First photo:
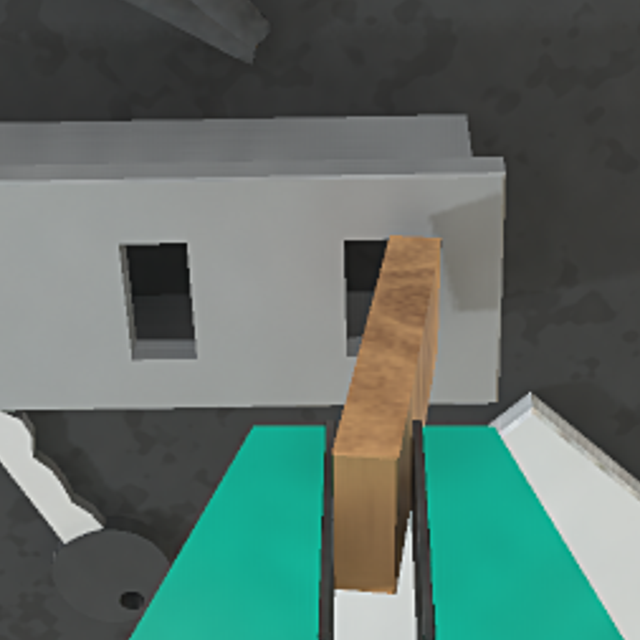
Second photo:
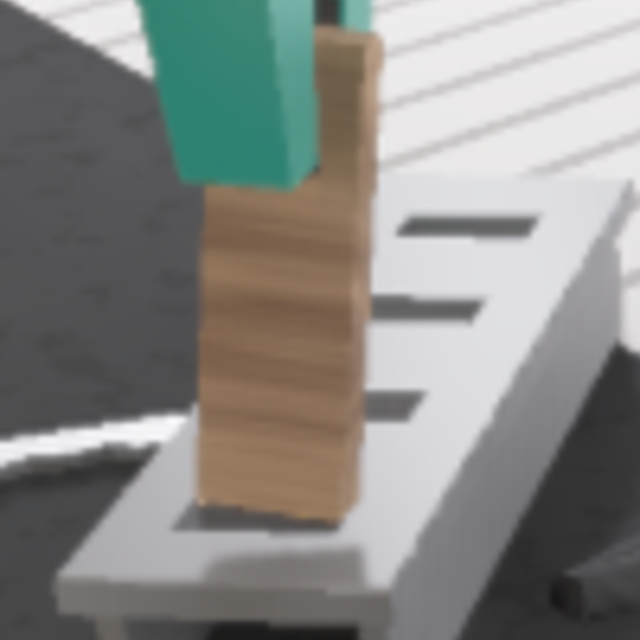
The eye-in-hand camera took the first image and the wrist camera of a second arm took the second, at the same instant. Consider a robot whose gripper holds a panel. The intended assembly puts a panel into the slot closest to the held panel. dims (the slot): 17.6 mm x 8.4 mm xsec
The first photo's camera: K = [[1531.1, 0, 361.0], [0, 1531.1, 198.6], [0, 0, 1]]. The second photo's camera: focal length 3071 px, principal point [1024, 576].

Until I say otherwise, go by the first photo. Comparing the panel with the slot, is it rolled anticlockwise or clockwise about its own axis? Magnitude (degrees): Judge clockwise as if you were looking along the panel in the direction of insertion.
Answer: 1° clockwise
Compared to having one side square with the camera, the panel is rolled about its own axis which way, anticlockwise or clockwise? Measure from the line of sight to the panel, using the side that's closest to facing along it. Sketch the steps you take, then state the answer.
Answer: Across its tip, its midline runs from [389, 291] to [439, 294]
Square to the camera, that would run from [389, 287] to [438, 298]
So it's rolled about 10° anticlockwise
=> Anticlockwise
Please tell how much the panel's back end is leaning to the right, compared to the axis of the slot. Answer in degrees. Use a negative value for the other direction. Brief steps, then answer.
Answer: Tip at [414, 292]
30 mm back along its center line: [387, 419]
If it were straight, that would be at [423, 450]
The difference has a component of 34.7 px to the left
At about 9.5 px/mm, that's 34.7 / 9.5 = 3.7 mm
Its back end leans asin(3.7 / 30) = 7° that way, so its tip points to the right
=> -7
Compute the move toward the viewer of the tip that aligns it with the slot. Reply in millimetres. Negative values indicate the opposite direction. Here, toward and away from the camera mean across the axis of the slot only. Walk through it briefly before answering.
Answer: The first photo: tip at [414, 292], slot at [378, 299]
The second photo: tip at [278, 503], slot at [265, 514]
Let g be the gap along the axis, d the offset away from the first photo's camera, and s the offset to the right in the first photo
s ≈ 4.5 mm
In the first photo it looks -0.7 mm out along the axis: 0.56 g + 0.83 d - 0.02 s = -0.7
In the second photo it looks 1.0 mm out along the axis: 0.9 g + 0.15 d - 0.4 s = 1.0
Solving: g = 3.6 mm, d = -3.2 mm
=> -3.2
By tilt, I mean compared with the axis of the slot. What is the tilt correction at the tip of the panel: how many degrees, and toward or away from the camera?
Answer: 8° toward the camera
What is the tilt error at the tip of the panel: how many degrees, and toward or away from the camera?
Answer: 8° away from the camera
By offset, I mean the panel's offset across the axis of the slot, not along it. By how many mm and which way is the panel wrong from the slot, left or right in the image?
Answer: 4.5 mm right
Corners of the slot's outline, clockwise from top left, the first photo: [343, 240], [411, 239], [412, 355], [346, 356]
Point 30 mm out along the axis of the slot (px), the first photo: [381, 452]
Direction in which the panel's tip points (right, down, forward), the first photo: [0.13, -0.39, 0.91]
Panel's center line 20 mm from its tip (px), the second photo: [285, 316]
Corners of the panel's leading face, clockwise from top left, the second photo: [194, 501], [216, 482], [360, 504], [341, 524]
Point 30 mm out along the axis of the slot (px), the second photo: [226, 245]
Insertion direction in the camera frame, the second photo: [0.01, 0.89, 0.46]
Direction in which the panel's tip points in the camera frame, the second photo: [-0.13, 0.93, 0.36]
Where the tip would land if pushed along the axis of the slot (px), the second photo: [282, 534]
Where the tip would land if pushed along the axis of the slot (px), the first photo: [413, 277]
